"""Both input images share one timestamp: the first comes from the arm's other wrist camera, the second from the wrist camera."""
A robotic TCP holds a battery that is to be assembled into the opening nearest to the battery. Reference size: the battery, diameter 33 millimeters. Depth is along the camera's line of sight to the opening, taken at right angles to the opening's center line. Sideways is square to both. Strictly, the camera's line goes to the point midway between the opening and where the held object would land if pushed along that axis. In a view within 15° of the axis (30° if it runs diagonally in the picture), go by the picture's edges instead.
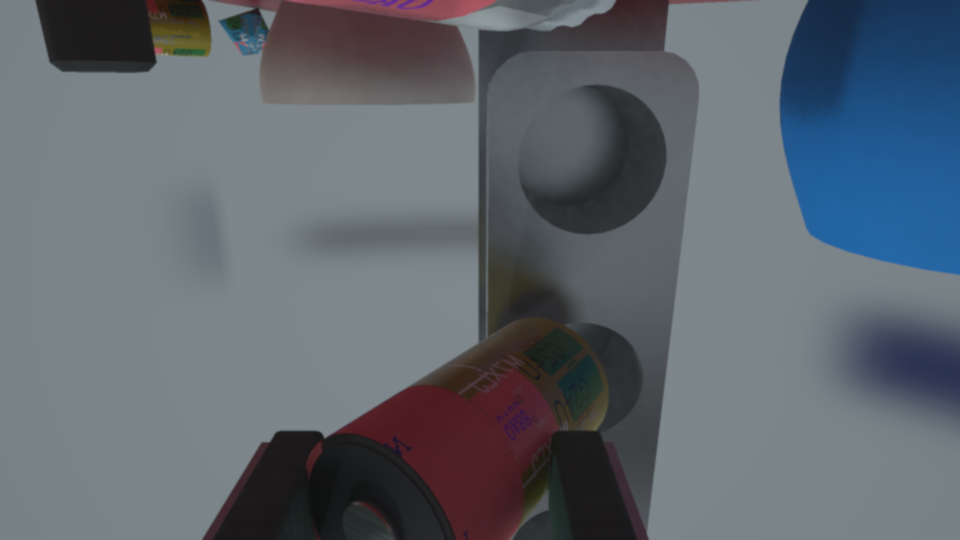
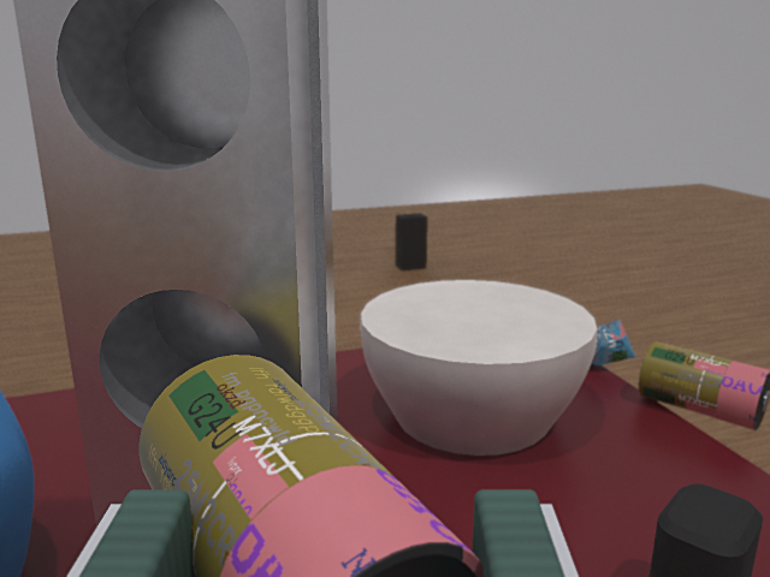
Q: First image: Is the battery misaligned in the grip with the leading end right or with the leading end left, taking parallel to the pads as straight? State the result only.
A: right
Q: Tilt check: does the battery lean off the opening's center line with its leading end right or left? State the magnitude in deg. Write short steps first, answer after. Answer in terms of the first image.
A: Leading end at (544, 381)
50 mm back along its center line: (417, 493)
If it were straight, that would be at (579, 538)
The difference has a component of 148.1 px left
At about 5.93 px/mm, that's 148.1 / 5.93 = 25.0 mm
Its back end leans asin(25.0 / 50) = 30° that way, so its leading end points right
Answer: 30 degrees right
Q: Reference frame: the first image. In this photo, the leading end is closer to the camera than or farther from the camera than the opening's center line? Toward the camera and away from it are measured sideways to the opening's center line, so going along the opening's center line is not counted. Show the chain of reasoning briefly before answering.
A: The first image: leading end at (544, 381), opening at (578, 382)
The second image: leading end at (224, 431), opening at (183, 368)
Let g be the gap along the axis, d the offset away from the first image's camera, and s the offset to the right in the first image
s ≈ -8.2 mm
In the first image it looks -2.6 mm out along the axis: 0.52 g + 0.85 d + 0.04 s = -2.6
In the second image it looks 6.4 mm out along the axis: 0.49 g - 0.55 d + 0.67 s = 6.4
Solving: g = 12.6 mm, d = -10.4 mm
Answer: closer
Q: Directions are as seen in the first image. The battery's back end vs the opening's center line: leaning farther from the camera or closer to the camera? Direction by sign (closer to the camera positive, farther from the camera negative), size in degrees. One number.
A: 13
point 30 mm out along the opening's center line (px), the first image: (601, 451)
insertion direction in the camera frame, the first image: [0.00, -0.32, 0.95]
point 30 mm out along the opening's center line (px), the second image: (135, 444)
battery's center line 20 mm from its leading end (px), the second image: (264, 485)
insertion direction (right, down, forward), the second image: [0.00, -0.32, 0.95]
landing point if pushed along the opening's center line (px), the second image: (237, 401)
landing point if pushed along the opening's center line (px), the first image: (539, 357)
